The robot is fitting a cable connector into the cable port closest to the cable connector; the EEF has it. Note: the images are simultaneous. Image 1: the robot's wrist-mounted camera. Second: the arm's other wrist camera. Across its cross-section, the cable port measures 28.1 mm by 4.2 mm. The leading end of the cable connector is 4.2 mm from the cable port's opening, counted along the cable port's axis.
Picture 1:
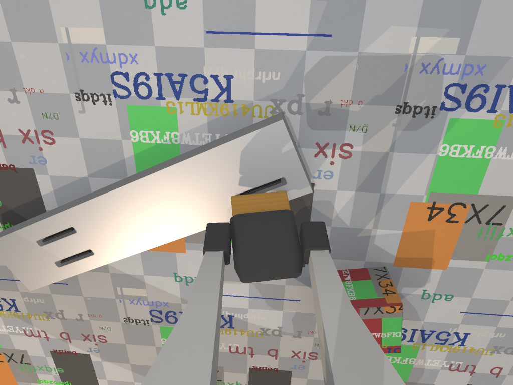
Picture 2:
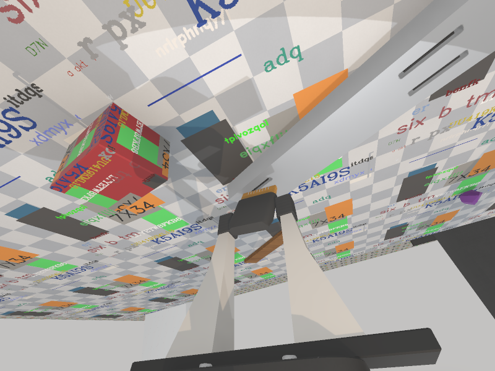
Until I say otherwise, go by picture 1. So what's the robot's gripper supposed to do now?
Swing the cable connector's rear end 12.8 deg left and 27.9 deg toward the camera, pivoting on its tip. Roll it 23.5 deg counterclockwise, as seen from its rear end. Shift the cable connector 0.8 mm toward the camera. Then push it straight in.
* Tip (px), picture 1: (258, 195)
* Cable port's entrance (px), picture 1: (260, 190)
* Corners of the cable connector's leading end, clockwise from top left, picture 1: (230, 195), (286, 190), (286, 194), (231, 200)
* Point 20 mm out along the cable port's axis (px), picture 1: (257, 209)
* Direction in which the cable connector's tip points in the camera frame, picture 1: [-0.11, -0.82, 0.56]
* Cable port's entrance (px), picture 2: (258, 187)
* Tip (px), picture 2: (259, 191)
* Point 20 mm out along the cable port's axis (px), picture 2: (263, 209)
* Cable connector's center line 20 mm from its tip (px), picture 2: (255, 206)
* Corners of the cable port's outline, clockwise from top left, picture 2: (245, 196), (269, 176), (273, 178), (248, 197)
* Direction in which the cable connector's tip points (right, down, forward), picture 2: [0.21, -0.51, 0.83]
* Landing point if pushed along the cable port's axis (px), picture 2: (258, 187)
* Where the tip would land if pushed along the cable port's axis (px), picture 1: (259, 191)
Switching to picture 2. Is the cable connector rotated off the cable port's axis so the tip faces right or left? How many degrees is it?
16.7 deg right
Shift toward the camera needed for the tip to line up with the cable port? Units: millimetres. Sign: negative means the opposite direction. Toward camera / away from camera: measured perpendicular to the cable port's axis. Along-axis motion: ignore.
-0.9
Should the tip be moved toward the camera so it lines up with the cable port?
No
